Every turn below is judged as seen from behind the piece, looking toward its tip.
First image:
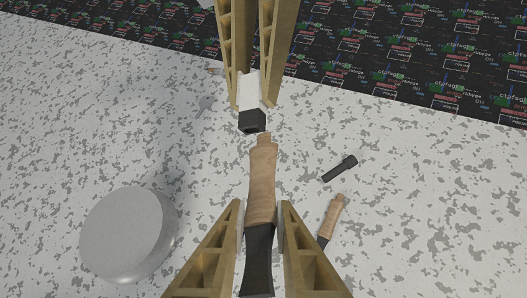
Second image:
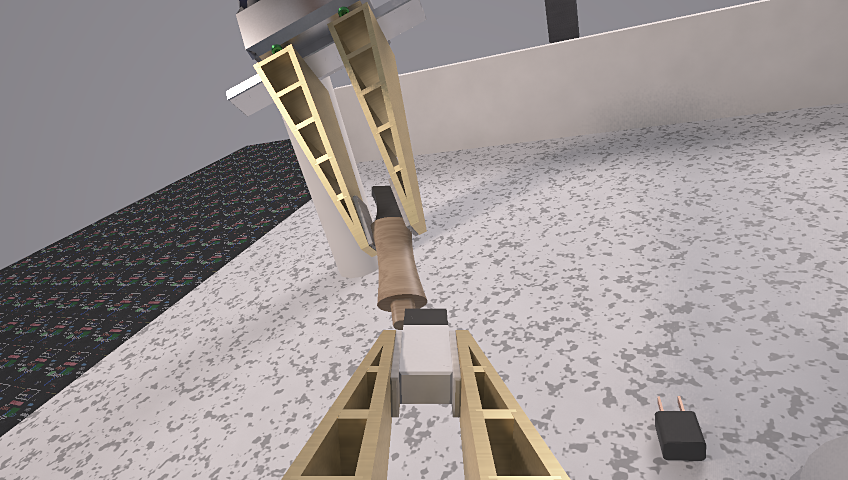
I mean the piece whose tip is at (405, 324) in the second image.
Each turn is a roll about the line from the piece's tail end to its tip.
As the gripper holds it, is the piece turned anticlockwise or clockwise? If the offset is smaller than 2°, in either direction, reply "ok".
Anticlockwise
